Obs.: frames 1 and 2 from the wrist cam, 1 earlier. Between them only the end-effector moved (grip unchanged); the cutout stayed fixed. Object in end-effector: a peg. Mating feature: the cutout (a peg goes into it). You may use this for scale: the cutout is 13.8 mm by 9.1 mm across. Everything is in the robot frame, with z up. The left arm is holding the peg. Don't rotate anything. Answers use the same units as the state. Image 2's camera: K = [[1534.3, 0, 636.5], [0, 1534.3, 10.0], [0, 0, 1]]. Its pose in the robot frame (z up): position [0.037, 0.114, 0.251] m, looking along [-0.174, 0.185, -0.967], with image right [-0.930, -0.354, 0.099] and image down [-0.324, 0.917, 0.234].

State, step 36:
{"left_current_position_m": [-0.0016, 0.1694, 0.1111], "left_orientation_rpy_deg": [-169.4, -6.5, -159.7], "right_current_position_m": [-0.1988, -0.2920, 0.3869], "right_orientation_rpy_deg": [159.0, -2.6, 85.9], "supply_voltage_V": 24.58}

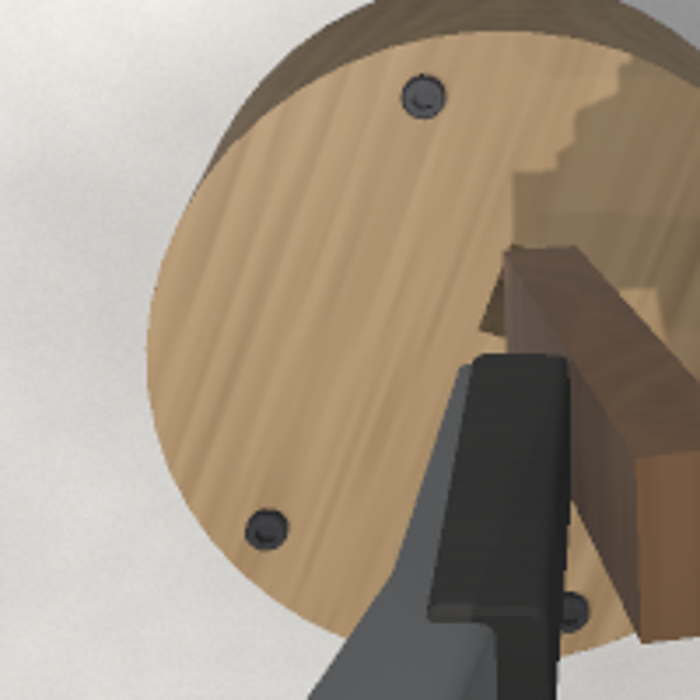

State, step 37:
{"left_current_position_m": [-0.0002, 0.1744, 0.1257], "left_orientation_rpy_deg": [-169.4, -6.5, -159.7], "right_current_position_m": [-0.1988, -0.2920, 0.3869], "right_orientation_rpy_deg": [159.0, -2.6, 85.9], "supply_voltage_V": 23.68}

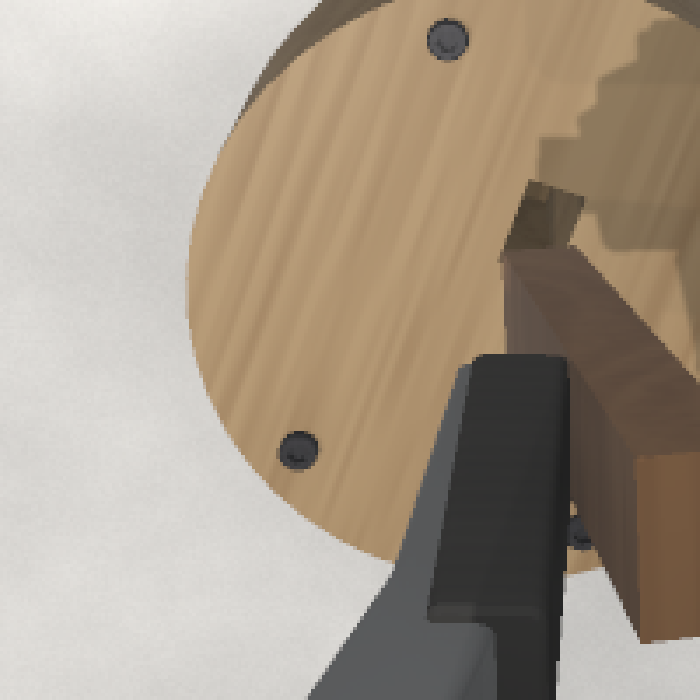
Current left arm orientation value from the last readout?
[-169.4, -6.5, -159.7]
